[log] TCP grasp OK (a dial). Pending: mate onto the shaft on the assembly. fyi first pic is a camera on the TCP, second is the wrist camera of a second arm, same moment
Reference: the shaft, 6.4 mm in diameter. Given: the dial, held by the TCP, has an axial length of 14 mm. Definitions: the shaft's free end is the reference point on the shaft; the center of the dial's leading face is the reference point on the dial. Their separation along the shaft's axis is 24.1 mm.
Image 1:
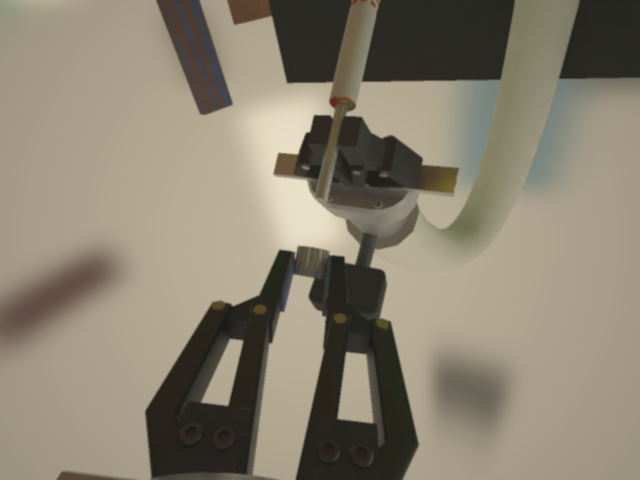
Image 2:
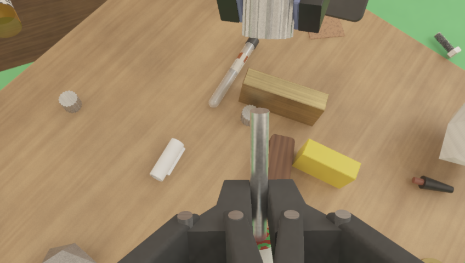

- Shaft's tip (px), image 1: [320, 200]
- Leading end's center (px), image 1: [313, 248]
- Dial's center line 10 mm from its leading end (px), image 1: [310, 269]
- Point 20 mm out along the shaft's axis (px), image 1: [311, 239]
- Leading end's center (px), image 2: [267, 35]
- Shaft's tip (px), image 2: [259, 110]
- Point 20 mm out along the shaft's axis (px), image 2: [260, 49]
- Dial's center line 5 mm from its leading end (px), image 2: [268, 18]
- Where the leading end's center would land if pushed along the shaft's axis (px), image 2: [265, 110]
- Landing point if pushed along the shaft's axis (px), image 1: [324, 200]
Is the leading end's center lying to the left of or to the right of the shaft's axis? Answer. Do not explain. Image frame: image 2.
Right
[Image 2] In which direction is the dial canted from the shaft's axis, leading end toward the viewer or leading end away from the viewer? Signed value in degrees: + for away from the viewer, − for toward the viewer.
1
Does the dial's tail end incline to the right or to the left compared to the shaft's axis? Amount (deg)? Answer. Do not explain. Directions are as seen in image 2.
Right, 3°
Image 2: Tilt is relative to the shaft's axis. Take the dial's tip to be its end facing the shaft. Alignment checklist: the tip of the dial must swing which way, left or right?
right
